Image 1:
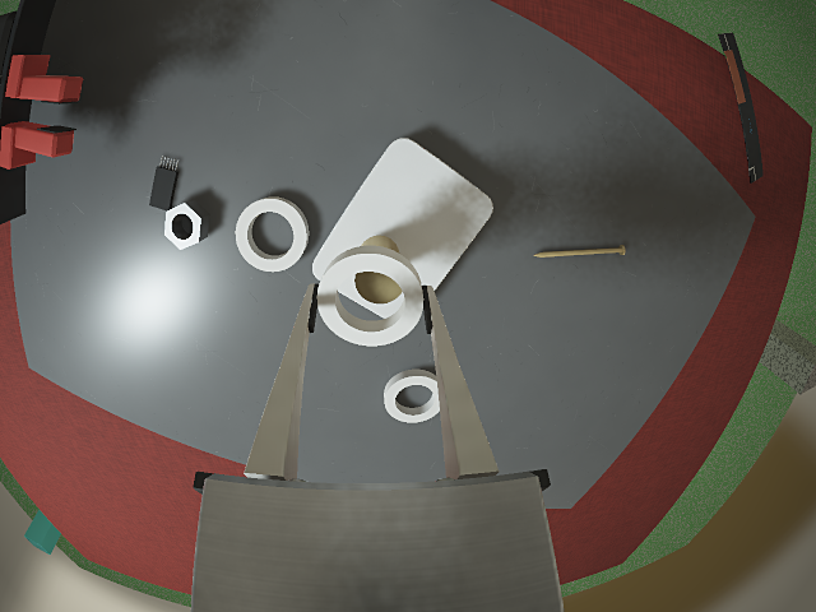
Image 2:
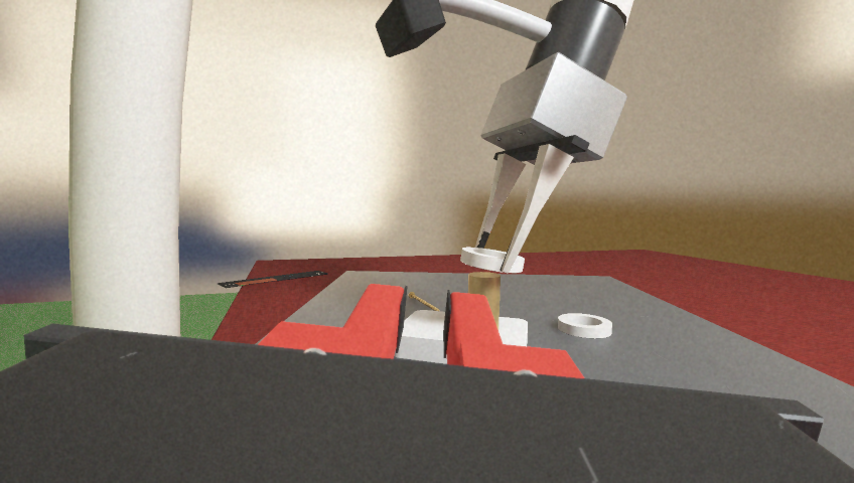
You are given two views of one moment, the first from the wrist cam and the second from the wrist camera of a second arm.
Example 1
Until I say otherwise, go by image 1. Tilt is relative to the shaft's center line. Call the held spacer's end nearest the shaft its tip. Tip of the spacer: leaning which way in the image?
Right
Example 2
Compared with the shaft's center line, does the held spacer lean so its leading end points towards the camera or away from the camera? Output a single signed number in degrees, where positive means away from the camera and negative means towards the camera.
-7
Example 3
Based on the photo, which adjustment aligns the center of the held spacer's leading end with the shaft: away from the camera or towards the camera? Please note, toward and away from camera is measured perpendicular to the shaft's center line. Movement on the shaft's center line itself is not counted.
Towards
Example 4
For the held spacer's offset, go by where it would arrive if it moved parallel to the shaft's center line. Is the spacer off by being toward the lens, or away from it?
Away from the lens, 2.9 mm.
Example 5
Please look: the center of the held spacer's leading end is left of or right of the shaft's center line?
Left
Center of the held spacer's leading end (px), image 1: (371, 292)
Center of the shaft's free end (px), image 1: (380, 280)
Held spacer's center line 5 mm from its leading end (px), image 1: (370, 298)
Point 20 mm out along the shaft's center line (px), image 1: (381, 297)
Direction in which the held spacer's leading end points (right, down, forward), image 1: [-0.03, -0.52, 0.86]
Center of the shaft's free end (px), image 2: (484, 274)
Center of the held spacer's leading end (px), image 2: (491, 265)
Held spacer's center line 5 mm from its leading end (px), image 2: (492, 258)
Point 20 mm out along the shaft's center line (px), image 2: (485, 247)
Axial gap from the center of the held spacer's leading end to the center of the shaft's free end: 7.4 mm
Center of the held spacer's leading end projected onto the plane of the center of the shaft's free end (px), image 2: (490, 275)
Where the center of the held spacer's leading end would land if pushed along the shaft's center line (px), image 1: (371, 286)
